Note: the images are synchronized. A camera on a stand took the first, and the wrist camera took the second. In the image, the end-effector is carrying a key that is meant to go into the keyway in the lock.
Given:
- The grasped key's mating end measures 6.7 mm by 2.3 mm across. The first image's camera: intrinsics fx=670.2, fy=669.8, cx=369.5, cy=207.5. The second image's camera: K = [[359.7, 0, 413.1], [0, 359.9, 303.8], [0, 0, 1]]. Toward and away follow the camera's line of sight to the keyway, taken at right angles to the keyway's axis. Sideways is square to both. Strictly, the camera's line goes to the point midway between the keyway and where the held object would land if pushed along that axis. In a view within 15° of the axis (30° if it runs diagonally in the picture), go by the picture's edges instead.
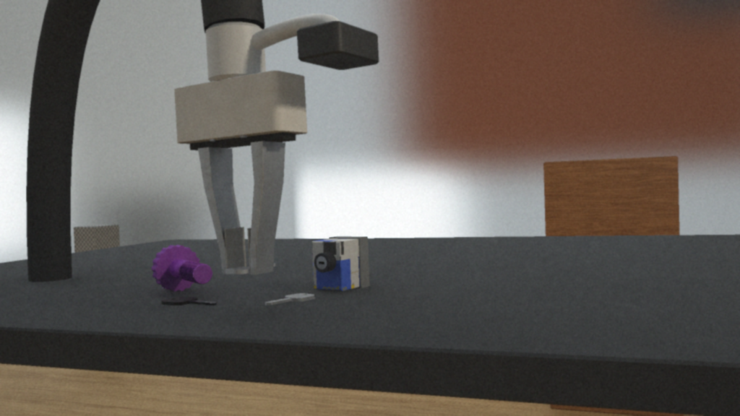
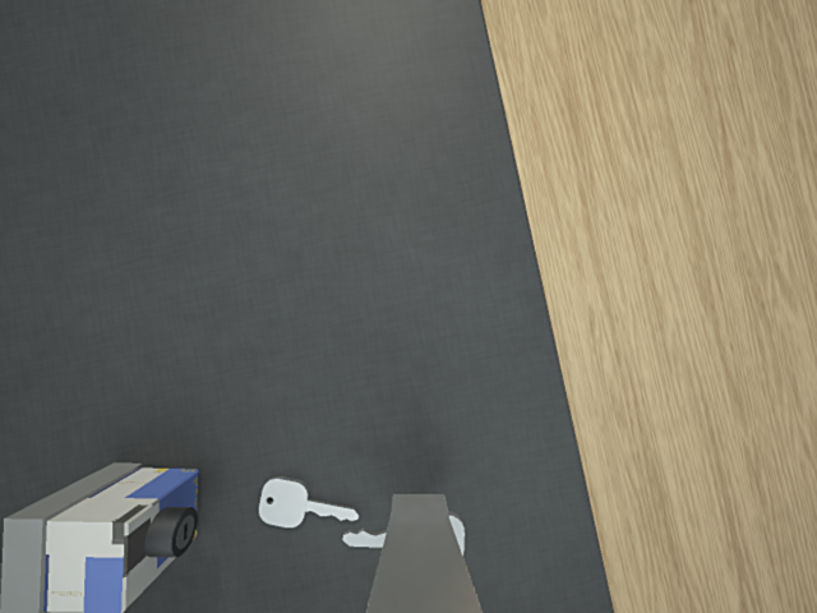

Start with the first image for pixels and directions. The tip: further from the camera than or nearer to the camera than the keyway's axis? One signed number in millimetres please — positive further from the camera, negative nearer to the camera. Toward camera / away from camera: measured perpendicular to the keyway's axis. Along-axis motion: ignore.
-4.6

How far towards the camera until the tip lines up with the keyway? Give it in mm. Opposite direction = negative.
-4.6

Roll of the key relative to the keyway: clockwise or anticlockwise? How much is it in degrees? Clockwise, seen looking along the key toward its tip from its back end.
1° anticlockwise

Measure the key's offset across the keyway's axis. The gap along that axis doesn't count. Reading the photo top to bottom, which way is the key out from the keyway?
Toward the top

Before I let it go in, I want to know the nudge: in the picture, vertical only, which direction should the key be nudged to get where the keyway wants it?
Down

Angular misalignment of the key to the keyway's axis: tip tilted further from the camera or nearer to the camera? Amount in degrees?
1° nearer
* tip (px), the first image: (274, 264)
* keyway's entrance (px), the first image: (321, 262)
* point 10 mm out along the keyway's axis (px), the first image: (315, 264)
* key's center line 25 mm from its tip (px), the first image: (254, 268)
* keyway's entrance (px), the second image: (185, 531)
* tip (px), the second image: (343, 536)
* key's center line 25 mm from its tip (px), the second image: (401, 538)
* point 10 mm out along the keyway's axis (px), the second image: (207, 532)
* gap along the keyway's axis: 71.9 mm
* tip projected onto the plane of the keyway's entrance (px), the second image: (175, 532)
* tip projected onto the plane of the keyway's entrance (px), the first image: (324, 256)
